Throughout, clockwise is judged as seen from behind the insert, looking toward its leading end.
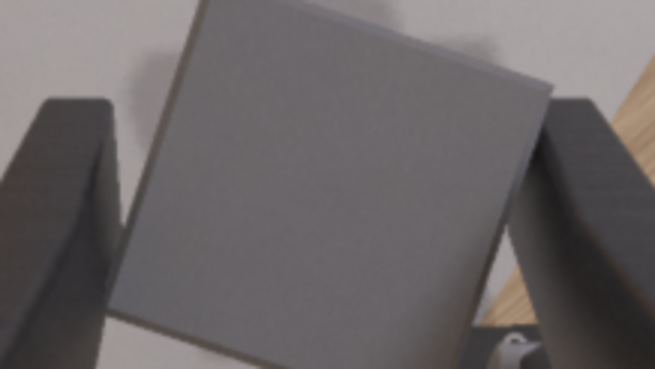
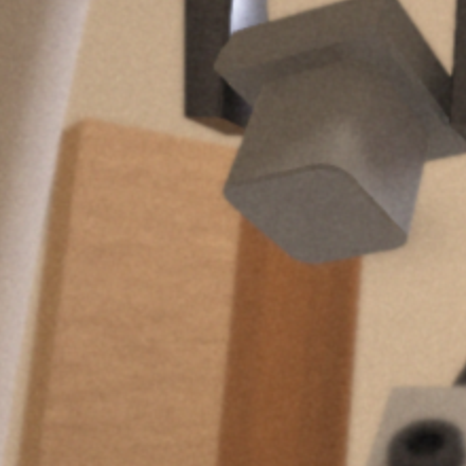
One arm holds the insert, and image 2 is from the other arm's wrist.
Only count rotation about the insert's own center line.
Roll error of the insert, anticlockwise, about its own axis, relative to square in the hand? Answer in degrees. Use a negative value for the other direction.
-19

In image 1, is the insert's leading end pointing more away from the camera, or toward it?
away

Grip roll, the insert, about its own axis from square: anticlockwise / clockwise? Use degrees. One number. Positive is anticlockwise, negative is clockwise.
-19
